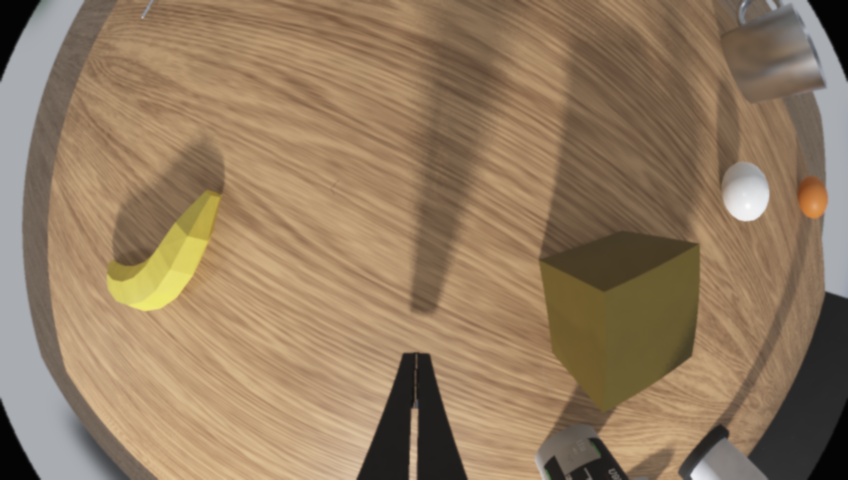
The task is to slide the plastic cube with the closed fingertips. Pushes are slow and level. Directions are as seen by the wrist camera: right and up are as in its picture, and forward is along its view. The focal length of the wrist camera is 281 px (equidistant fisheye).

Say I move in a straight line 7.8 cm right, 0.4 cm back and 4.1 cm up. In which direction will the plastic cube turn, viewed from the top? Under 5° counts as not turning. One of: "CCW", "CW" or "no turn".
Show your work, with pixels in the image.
The push goes from (416, 357) to (582, 266).
In the image, it goes mostly right.
The center of mass is at (620, 309). Projected to the push's height, it's at (601, 298).
The push's line passes above the center of mass.
Pushing right, above the center of mass, turns it clockwise.
Answer: CW
